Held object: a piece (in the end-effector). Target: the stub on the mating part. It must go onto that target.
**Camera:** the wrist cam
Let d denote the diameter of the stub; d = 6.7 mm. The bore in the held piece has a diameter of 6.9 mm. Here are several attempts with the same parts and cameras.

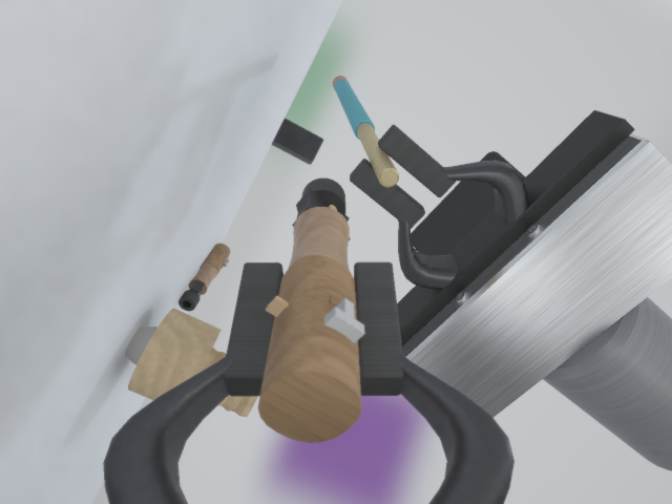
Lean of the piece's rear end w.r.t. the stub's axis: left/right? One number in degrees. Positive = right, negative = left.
-5
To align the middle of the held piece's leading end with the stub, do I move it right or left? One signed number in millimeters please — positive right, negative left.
21.3

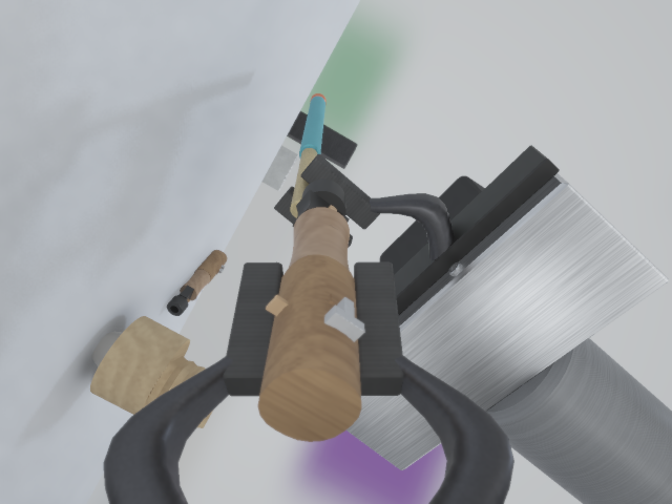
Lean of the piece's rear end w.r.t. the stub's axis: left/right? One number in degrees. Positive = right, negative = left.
0
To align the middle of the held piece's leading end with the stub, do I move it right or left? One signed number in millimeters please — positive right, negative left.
-6.7
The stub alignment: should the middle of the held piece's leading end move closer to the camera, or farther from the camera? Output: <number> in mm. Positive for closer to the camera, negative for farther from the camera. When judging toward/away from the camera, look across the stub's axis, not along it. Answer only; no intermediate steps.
-4.8

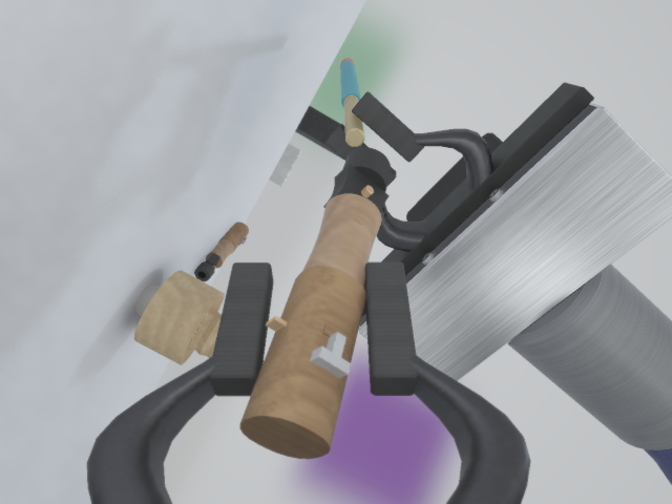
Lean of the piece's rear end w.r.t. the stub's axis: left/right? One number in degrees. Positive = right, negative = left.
-15
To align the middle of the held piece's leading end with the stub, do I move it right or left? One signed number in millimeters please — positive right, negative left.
-2.9
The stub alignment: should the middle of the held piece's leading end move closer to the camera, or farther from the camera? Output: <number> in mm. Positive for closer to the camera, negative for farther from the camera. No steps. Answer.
0.7

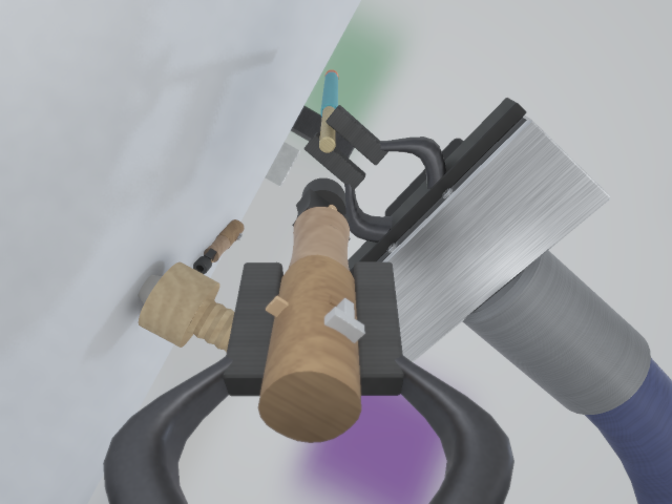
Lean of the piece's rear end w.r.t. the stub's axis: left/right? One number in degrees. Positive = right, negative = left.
0
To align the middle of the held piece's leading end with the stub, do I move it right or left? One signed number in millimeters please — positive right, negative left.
0.0
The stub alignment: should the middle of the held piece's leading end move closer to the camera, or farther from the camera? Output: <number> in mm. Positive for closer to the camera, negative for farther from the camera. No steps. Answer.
0.0

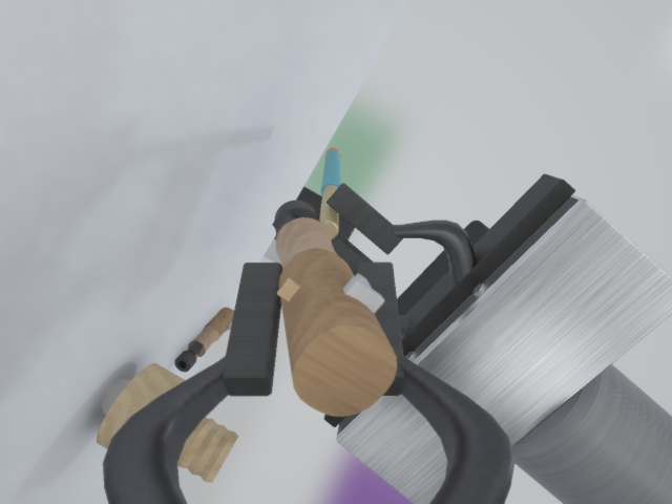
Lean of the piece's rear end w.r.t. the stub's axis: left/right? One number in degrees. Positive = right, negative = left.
10
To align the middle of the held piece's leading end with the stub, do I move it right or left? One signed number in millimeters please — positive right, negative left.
10.7
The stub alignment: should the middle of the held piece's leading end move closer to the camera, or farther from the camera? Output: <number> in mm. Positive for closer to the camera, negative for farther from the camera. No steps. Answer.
-2.8

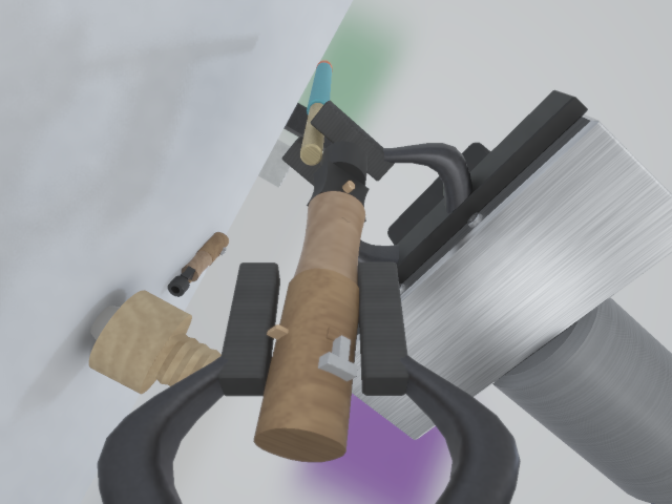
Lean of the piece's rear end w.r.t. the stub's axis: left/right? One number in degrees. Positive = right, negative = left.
-5
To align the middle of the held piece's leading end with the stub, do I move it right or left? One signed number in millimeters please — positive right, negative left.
-9.9
